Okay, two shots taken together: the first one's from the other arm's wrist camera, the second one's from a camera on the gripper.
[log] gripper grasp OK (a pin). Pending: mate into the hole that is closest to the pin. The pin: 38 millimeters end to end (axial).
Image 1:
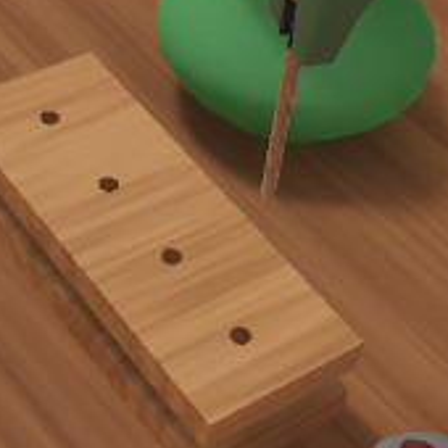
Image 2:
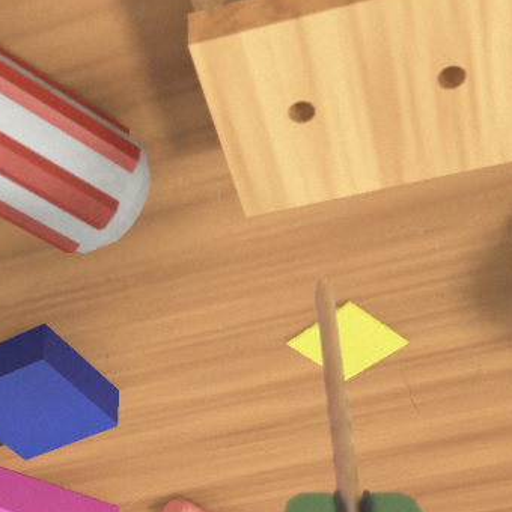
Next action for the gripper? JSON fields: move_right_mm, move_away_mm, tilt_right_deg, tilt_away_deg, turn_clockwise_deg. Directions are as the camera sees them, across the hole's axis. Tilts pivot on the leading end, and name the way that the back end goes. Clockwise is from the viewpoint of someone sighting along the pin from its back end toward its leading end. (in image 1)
{"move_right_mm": 0.1, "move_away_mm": 0.0, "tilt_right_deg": 0, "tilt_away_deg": 0, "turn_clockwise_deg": 0}
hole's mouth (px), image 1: (240, 335)
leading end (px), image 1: (265, 207)
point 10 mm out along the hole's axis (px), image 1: (248, 294)
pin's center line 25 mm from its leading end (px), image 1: (291, 69)
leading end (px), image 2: (321, 273)
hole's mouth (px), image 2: (301, 113)
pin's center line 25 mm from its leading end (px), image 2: (344, 458)
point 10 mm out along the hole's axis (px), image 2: (307, 163)
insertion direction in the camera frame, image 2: [0.00, -0.76, 0.65]
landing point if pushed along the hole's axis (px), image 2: (302, 112)
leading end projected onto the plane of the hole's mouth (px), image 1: (239, 335)
